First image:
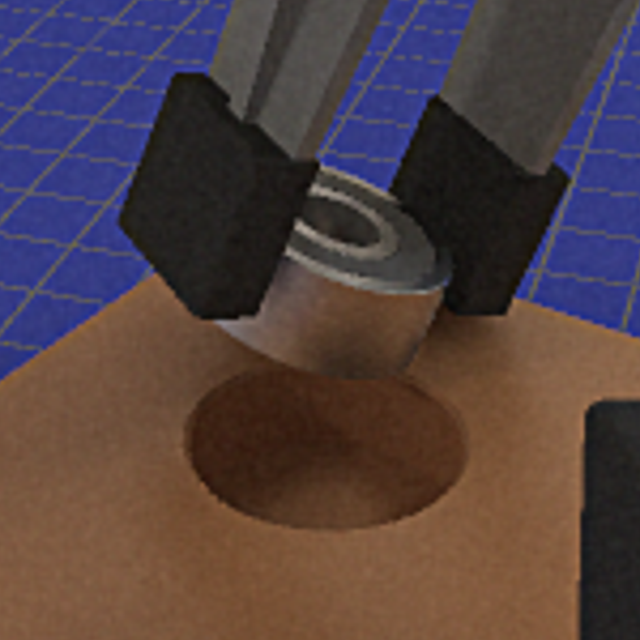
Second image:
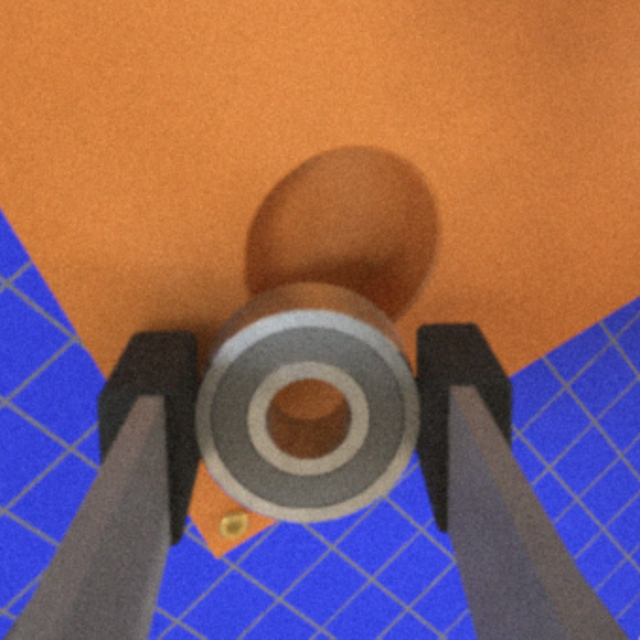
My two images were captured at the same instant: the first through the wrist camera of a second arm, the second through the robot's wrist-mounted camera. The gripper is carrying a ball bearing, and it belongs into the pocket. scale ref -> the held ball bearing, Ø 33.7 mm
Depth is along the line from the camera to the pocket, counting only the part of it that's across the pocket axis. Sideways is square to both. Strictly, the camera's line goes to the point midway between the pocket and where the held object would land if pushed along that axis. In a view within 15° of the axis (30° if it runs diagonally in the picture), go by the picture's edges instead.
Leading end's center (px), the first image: [299, 304]
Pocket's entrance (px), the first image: [326, 438]
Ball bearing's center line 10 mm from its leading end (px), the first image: [326, 242]
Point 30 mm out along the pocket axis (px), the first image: [327, 229]
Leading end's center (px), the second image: [308, 382]
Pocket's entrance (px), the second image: [347, 249]
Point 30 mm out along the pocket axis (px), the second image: [431, 332]
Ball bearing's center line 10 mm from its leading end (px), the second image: [308, 409]
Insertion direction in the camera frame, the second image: [-0.40, -0.30, 0.87]
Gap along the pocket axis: 6.3 mm
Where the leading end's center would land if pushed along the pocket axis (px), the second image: [295, 363]
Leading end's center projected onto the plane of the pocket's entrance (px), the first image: [299, 343]
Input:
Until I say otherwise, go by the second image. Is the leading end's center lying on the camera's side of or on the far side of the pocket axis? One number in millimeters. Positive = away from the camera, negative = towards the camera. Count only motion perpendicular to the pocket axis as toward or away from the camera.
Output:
+10.8
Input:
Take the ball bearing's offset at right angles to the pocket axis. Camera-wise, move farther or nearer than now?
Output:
Nearer
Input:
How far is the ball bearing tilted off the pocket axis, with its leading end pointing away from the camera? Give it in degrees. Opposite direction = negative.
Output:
+19
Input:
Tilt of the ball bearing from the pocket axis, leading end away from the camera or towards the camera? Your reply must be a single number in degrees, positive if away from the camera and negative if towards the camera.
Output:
+19
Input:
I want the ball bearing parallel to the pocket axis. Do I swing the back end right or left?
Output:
Right
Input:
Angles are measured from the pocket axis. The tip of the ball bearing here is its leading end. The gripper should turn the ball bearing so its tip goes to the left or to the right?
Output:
So the tip goes to the left.
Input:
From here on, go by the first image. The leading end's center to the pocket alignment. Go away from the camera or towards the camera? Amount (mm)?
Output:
21.2 mm towards
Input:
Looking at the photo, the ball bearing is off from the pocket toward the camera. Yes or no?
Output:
No
